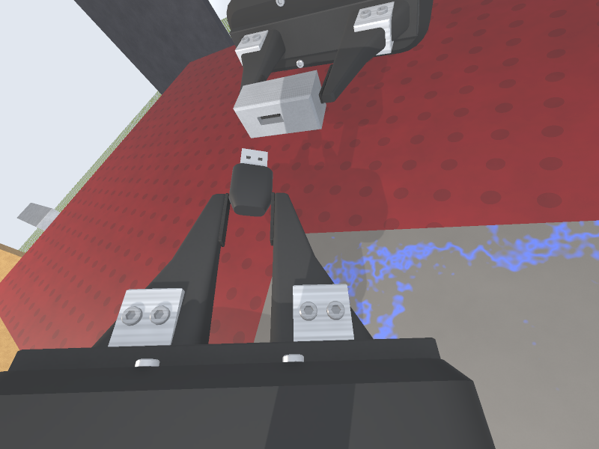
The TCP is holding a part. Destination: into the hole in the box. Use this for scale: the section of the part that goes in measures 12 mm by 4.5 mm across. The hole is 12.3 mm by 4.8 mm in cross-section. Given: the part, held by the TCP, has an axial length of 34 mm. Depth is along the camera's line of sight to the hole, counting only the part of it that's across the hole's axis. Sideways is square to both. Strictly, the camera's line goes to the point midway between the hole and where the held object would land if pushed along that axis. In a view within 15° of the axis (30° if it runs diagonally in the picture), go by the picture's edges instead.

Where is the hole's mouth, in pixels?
[270, 119]

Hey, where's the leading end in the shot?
[254, 153]

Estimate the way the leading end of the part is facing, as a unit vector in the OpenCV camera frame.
[-0.03, -0.84, 0.55]

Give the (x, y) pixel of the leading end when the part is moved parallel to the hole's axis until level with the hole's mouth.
[262, 131]

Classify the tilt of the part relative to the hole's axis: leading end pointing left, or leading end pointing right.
left

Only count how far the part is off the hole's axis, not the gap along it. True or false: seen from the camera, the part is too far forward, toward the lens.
False

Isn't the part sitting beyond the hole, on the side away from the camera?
Yes

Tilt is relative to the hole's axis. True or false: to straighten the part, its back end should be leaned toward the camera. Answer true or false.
false

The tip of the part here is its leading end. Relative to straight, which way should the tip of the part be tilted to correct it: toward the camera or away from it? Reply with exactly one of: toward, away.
toward

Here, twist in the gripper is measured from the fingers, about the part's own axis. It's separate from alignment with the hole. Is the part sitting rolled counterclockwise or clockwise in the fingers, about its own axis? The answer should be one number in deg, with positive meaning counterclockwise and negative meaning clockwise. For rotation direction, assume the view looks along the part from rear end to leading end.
-12.2

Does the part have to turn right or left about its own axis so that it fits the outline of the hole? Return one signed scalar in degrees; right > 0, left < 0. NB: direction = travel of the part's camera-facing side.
-30.6

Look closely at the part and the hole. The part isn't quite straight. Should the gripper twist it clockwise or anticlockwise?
anticlockwise
